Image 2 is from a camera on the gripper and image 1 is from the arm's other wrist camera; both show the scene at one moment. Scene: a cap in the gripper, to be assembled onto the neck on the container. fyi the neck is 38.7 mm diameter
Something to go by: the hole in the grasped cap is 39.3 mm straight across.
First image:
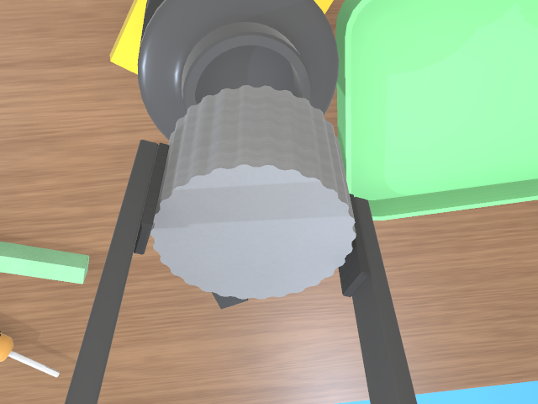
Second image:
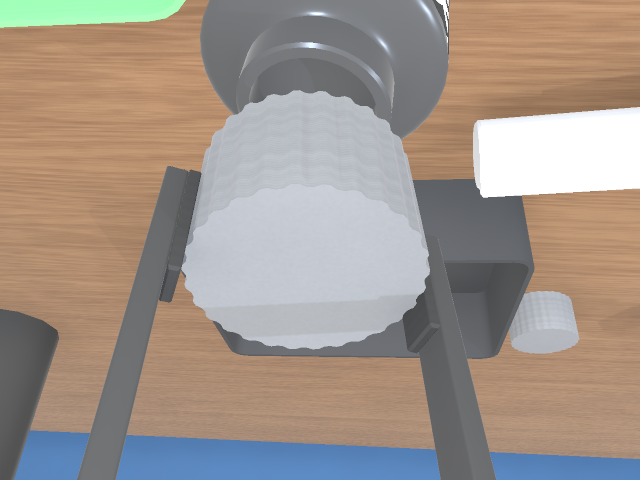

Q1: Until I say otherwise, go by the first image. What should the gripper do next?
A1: Tilt the cap's rear end 11 degrees right and 7 degrees toward the camera, pivoting on its leading end. Shift the cap 3.9 mm right and 4.0 mm toward the camera. Then guide it straight on.
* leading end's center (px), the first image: [254, 159]
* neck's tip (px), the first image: [249, 99]
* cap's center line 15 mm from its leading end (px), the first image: [254, 201]
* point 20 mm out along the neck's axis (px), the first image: [260, 129]
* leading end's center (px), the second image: [306, 181]
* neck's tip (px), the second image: [312, 112]
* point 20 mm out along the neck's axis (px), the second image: [299, 172]
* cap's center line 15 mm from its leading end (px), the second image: [306, 231]
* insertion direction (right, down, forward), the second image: [0.14, -0.80, 0.59]
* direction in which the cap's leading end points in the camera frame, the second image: [-0.02, -0.70, 0.72]
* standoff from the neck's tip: 26.9 mm
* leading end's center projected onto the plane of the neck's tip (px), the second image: [323, 97]
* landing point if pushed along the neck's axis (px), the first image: [240, 115]
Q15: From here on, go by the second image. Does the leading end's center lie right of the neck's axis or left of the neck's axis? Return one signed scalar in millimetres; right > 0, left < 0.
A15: 1.9
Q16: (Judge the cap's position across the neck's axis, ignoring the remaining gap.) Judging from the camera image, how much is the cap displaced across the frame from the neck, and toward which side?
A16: 1.9 mm toward the right
